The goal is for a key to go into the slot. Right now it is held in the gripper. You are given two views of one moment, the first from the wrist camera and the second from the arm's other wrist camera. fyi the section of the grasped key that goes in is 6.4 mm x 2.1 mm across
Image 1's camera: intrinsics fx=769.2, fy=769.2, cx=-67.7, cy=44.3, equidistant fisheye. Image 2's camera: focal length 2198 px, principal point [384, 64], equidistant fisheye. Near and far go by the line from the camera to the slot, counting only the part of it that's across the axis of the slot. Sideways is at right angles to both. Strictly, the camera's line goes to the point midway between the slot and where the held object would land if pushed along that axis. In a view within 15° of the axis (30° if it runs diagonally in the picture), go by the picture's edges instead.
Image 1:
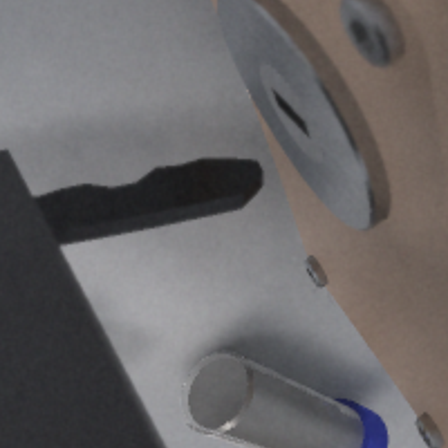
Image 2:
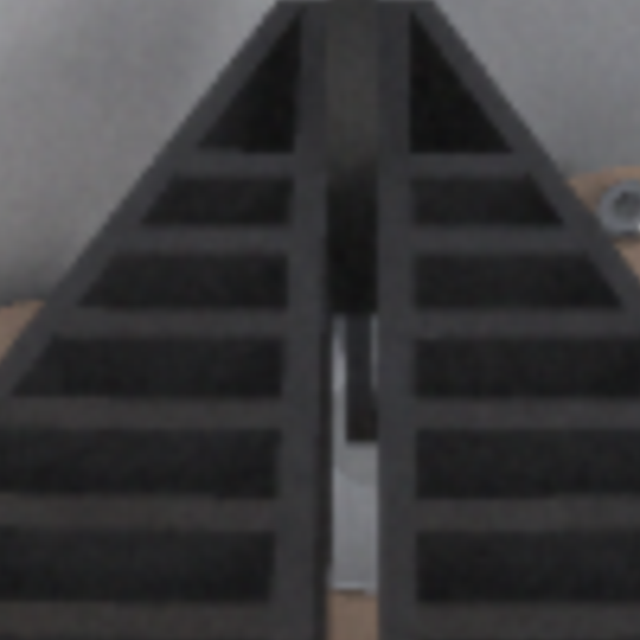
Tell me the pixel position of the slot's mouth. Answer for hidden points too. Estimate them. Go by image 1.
[291, 112]
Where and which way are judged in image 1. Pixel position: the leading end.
[260, 173]
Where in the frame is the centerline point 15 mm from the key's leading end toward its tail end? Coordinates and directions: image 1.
[119, 203]
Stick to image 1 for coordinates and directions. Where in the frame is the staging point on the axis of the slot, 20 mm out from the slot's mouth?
[133, 211]
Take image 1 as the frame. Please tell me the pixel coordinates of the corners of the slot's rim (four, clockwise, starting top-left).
[271, 86], [305, 121], [311, 139], [277, 105]
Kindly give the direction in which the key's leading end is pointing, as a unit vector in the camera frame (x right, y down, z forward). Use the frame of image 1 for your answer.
[0.98, -0.18, -0.10]
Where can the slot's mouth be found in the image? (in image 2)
[391, 422]
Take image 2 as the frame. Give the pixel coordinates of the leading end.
[360, 434]
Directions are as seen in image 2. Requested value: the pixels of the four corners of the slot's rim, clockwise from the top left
[372, 389], [404, 382], [410, 456], [377, 463]
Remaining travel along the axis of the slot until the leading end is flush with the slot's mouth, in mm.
7 mm
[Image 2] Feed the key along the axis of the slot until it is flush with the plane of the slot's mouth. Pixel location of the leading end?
[385, 468]
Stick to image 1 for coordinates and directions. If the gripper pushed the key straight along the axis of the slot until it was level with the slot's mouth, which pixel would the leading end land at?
[313, 139]
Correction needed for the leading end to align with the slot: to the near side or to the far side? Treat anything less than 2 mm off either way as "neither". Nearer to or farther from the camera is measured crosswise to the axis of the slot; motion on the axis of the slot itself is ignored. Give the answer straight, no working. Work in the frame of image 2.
far side
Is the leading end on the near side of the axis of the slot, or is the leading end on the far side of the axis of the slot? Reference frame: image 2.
near side
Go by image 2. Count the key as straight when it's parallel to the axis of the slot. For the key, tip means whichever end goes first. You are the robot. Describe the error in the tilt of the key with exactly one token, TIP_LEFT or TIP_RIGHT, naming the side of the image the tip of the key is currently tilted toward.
TIP_LEFT
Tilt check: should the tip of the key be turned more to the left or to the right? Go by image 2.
right
